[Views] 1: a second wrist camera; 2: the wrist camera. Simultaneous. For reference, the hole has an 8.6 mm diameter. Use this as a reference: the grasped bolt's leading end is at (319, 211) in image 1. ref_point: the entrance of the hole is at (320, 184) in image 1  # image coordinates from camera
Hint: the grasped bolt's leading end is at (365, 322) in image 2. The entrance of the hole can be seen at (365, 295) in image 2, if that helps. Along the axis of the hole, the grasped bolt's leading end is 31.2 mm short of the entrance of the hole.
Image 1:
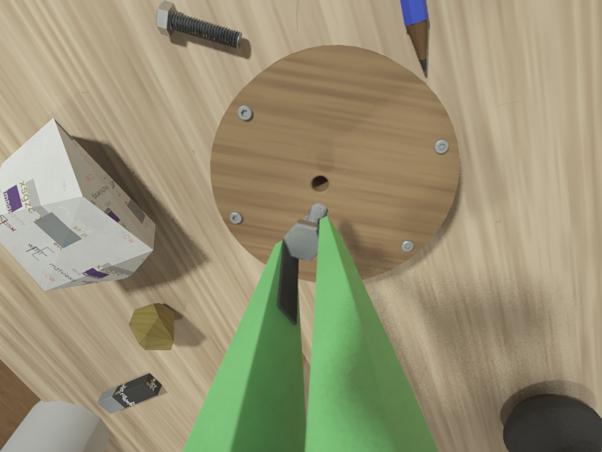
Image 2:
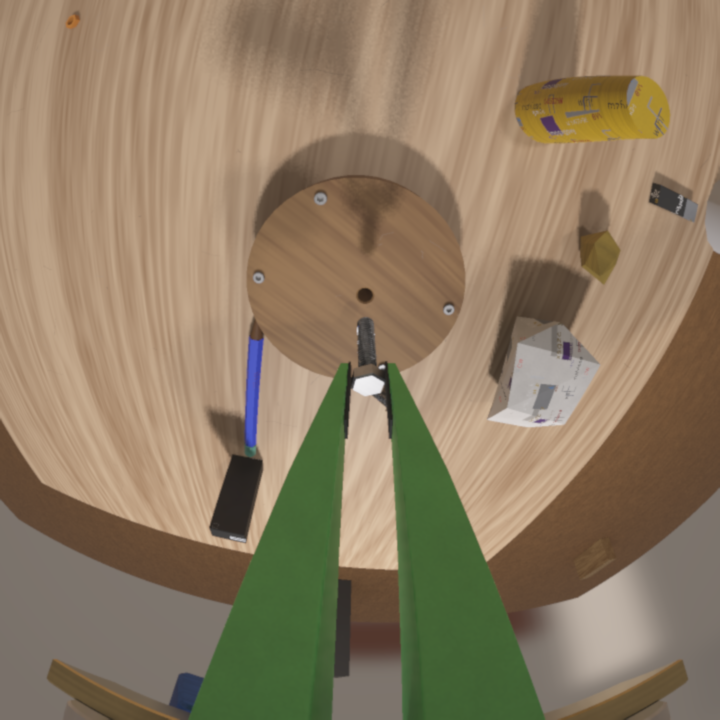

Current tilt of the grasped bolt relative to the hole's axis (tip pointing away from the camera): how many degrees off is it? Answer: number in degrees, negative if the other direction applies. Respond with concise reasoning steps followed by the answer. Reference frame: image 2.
If it were straight, the grasped bolt would be seen about 28° from end-on
It's seen about 40° from end-on
Its back end leans 40 - 28 = 12° away from the camera, so its tip points toward the camera
Final answer: -12
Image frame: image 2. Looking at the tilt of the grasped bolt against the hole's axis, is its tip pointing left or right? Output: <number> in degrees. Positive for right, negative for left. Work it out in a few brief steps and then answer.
Tip at (365, 322)
30 mm back along its center line: (367, 371)
If it were straight, that would be at (365, 359)
The difference has a component of 1.8 px right
At about 2.53 px/mm, that's 1.8 / 2.53 = 0.7 mm
Its back end leans asin(0.7 / 30) = 1° that way, so its tip points left
Final answer: -1
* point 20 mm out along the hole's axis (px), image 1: (320, 201)
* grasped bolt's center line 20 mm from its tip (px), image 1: (311, 226)
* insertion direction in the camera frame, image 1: [0.06, -0.47, 0.88]
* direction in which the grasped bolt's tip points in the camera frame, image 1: [0.19, -0.31, 0.93]
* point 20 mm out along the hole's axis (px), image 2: (365, 311)
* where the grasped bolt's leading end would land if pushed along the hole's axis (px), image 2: (365, 296)
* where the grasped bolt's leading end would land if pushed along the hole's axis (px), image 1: (320, 184)
